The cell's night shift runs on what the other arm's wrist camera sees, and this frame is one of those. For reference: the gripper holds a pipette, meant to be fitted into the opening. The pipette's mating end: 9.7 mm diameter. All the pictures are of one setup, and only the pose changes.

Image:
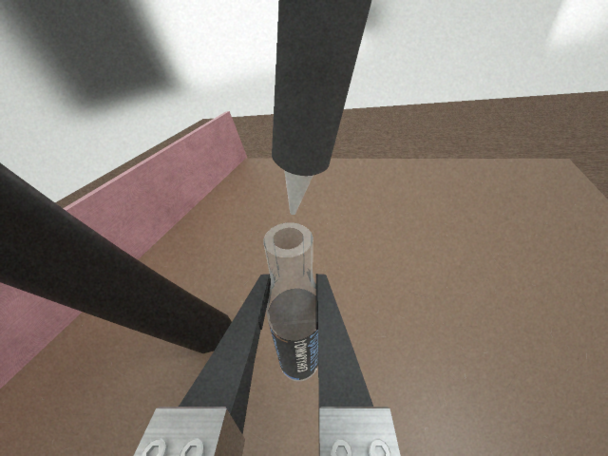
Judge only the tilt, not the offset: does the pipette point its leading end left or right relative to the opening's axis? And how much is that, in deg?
Left, 9 degrees
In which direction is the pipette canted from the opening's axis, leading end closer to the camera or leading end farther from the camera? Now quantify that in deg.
Farther, 7 degrees
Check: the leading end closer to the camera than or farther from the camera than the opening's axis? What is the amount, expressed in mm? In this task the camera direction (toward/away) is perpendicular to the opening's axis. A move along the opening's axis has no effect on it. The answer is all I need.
Farther, 1.8 mm
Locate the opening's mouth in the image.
(288, 237)
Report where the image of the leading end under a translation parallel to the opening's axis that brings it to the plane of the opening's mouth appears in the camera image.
(294, 234)

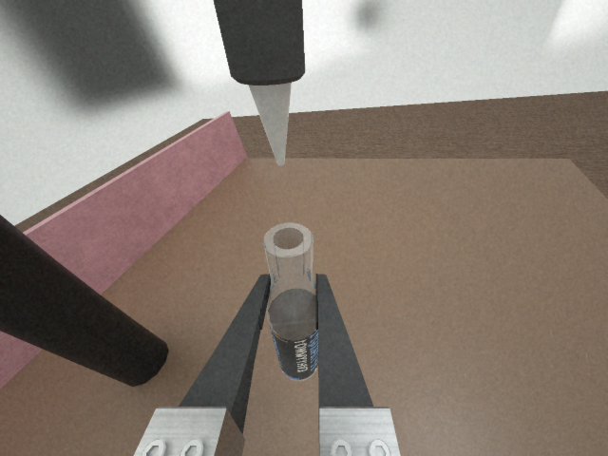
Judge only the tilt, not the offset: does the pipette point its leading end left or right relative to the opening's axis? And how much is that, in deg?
Right, 2 degrees
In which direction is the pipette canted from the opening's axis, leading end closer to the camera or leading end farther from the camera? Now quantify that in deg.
Farther, 1 degree
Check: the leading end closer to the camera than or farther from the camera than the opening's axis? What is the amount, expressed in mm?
0.0 mm
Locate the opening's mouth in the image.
(288, 237)
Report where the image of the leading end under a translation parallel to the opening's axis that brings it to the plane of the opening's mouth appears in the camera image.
(288, 238)

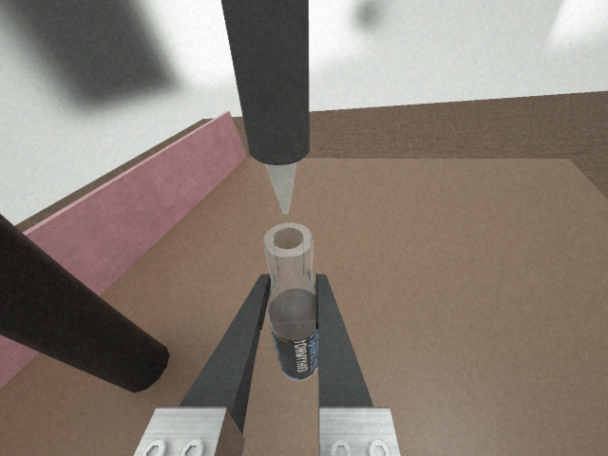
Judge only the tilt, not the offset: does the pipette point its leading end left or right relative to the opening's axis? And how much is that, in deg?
0 degrees
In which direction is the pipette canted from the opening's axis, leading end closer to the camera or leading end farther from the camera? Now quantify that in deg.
0 degrees
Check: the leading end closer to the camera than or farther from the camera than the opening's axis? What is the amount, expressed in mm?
0.0 mm
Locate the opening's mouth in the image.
(288, 237)
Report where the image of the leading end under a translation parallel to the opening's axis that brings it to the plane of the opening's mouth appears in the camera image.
(288, 237)

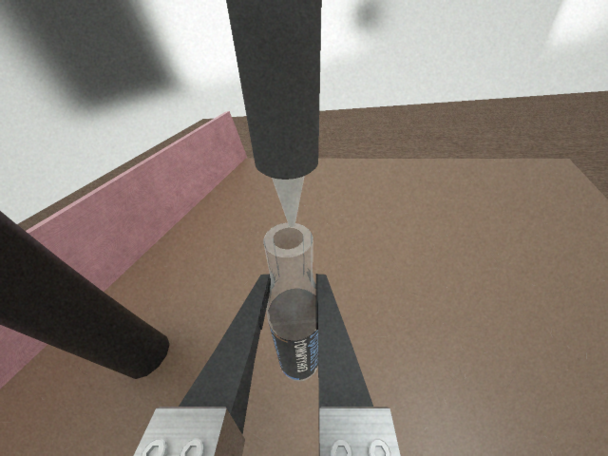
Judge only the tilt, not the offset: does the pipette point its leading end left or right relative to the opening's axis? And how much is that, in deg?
0 degrees
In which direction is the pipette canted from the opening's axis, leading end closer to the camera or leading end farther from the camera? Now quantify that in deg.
0 degrees
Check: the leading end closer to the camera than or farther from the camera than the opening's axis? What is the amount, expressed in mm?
Closer, 5.2 mm
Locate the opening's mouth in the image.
(288, 237)
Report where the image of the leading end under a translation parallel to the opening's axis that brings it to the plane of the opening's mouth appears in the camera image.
(293, 247)

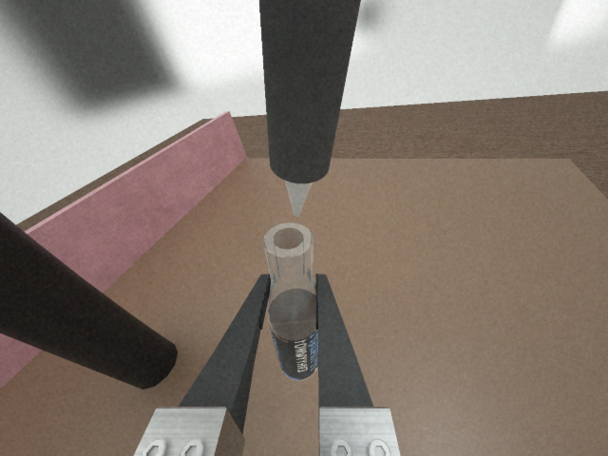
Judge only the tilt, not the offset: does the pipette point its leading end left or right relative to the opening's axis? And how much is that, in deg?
Left, 4 degrees
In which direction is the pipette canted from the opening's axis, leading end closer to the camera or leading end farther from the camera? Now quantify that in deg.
Farther, 12 degrees
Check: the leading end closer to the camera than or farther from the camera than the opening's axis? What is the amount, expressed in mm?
Farther, 1.3 mm
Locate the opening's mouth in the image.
(288, 237)
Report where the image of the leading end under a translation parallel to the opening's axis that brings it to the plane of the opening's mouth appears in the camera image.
(297, 234)

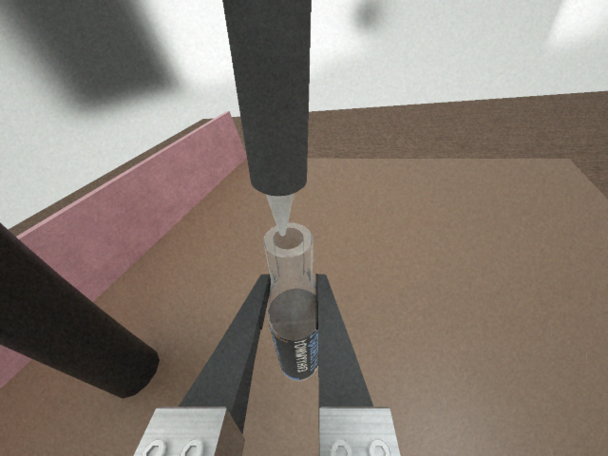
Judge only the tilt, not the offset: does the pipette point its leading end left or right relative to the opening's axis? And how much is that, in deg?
Left, 2 degrees
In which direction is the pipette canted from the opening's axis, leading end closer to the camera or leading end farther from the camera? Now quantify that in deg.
0 degrees
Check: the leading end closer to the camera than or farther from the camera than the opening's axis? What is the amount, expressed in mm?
Closer, 1.3 mm
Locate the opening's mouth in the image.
(288, 237)
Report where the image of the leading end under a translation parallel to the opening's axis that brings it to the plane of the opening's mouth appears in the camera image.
(283, 240)

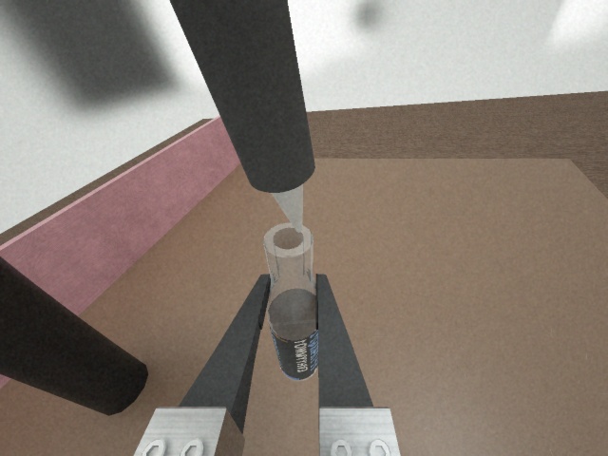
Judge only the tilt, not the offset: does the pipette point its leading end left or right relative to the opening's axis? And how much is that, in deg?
Right, 10 degrees
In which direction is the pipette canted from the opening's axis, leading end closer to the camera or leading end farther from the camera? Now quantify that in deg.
Farther, 5 degrees
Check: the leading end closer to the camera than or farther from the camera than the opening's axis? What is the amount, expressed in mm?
Closer, 8.6 mm
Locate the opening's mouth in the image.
(288, 237)
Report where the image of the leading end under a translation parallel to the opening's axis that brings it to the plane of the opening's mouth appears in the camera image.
(300, 255)
